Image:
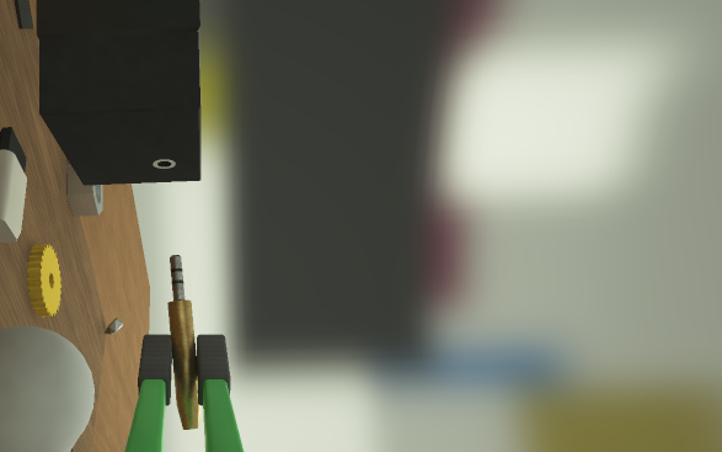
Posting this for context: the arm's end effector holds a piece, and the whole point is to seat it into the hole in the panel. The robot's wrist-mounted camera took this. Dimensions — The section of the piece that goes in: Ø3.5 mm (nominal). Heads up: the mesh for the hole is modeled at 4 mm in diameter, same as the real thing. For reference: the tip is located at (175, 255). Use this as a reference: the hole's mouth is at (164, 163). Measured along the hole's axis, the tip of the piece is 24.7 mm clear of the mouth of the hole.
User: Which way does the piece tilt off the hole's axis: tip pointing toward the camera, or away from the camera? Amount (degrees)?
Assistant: Toward, 1°
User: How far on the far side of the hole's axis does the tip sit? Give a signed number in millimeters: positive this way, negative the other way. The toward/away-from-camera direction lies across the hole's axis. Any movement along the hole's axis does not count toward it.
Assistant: 8.6
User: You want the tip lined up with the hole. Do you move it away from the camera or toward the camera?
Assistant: Toward
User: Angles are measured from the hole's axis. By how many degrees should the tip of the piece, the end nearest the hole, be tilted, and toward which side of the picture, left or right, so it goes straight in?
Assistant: 4° to the right
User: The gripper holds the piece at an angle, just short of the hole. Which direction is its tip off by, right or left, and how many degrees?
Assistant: Left, 4 degrees
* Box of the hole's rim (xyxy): [157, 161, 171, 166]
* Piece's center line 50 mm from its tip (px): (190, 424)
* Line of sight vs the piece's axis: 77°
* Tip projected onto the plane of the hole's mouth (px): (173, 175)
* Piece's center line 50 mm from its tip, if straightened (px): (179, 425)
